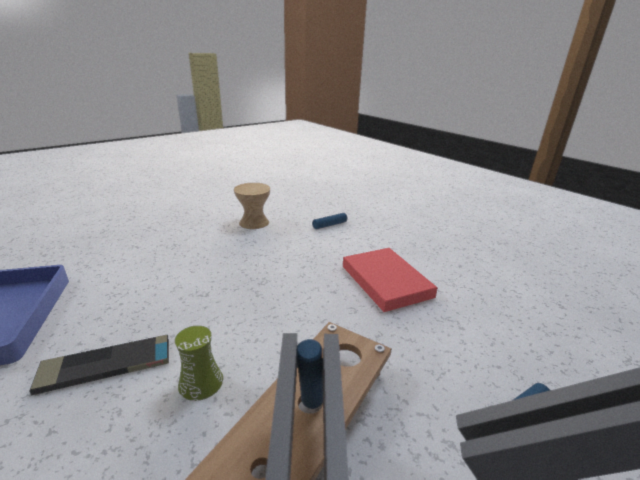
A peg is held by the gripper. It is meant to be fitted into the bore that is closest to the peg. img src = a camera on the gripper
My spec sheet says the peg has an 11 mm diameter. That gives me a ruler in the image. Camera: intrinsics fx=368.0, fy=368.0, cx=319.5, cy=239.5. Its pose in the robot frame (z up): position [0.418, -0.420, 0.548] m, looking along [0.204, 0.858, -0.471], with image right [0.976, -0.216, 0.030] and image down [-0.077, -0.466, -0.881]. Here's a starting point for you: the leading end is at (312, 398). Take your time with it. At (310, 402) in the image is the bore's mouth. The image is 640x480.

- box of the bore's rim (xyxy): [297, 391, 323, 413]
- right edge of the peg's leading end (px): (322, 398)
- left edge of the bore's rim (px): (297, 402)
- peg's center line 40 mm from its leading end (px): (309, 349)
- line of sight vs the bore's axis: 38 deg
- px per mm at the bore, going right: 2.1
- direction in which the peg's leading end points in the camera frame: [0.03, 0.78, 0.62]
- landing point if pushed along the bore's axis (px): (312, 404)
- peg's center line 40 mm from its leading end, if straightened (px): (314, 335)
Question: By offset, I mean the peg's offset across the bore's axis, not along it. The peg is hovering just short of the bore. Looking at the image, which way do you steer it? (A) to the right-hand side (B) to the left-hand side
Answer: B
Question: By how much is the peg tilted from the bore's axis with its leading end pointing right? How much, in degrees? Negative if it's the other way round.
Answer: 3
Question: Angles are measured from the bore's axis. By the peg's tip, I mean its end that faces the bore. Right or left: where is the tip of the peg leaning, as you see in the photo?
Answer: right
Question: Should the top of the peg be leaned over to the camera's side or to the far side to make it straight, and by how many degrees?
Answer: To the far side, 11 degrees.
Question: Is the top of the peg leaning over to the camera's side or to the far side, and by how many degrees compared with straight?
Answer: To the camera's side, 11 degrees.
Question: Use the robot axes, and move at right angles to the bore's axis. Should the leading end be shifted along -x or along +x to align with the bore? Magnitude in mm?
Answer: -x, 0.9 mm
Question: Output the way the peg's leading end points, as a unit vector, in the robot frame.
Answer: [0.09, 0.17, -0.98]
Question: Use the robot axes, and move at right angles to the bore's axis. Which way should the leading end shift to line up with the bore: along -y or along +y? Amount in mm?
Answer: +y, 1.2 mm
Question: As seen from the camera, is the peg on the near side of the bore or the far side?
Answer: near
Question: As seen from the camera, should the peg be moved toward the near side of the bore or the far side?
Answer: far
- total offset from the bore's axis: 1.5 mm
